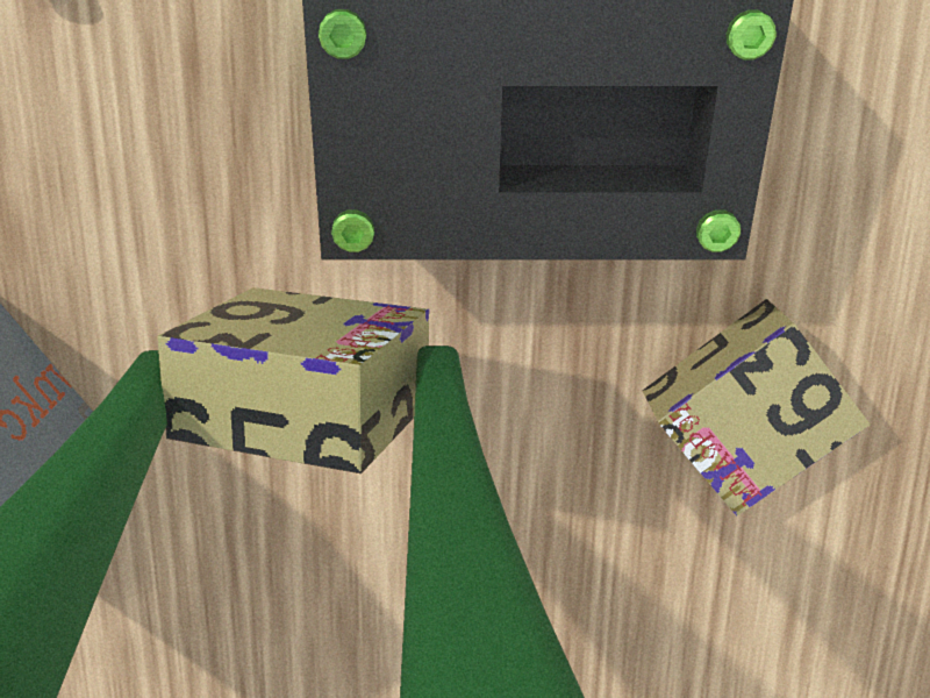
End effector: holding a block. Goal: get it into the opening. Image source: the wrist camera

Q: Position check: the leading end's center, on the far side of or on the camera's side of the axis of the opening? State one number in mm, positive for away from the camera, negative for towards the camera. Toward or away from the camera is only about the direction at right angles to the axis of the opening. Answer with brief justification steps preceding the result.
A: Leading end at (340, 344), opening at (605, 140)
Gap along the axis ≈ 6.7 mm
Pushed straight in, it lands at (343, 323)
Its miss has a component of 165.6 px away from the camera
Scale that way ≈ 5.69 px/mm
Offset = 165.6 / 5.69 = 29.1 mm
Answer: 29.1

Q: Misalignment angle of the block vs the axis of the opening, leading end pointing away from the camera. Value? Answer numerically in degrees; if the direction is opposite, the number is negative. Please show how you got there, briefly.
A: Leading end at (340, 344)
20 mm back along its center line: (281, 387)
If it were straight, that would be at (327, 416)
The difference has a component of 26.1 px towards the camera
At about 5.75 px/mm, that's 26.1 / 5.75 = 4.5 mm
Its tail end leans asin(4.5 / 20) = 13° that way, so its leading end points away from the camera
Answer: 13

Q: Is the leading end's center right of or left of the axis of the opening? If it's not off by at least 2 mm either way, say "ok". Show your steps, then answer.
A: Leading end at (340, 344), opening at (605, 140)
Gap along the axis ≈ 6.7 mm
Pushed straight in, it lands at (343, 323)
Its miss has a component of 271.0 px left
Scale that way ≈ 6.25 px/mm
Offset = 271.0 / 6.25 = 43.4 mm
Answer: Left

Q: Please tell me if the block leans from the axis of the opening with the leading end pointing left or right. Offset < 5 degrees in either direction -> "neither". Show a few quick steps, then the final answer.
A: Leading end at (340, 344)
20 mm back along its center line: (281, 387)
If it were straight, that would be at (327, 416)
The difference has a component of 43.6 px left
At about 6.89 px/mm, that's 43.6 / 6.89 = 6.3 mm
Its tail end leans asin(6.3 / 20) = 18° that way, so its leading end points right
Answer: Right

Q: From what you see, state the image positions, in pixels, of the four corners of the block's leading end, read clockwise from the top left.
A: (253, 287), (429, 308), (428, 402), (258, 376)

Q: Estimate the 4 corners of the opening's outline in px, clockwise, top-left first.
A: (502, 85), (718, 86), (701, 192), (498, 192)

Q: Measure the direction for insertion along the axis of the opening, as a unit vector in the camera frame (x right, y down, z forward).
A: [-0.01, -0.53, 0.85]

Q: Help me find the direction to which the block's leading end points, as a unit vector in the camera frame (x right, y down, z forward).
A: [0.32, -0.31, 0.89]
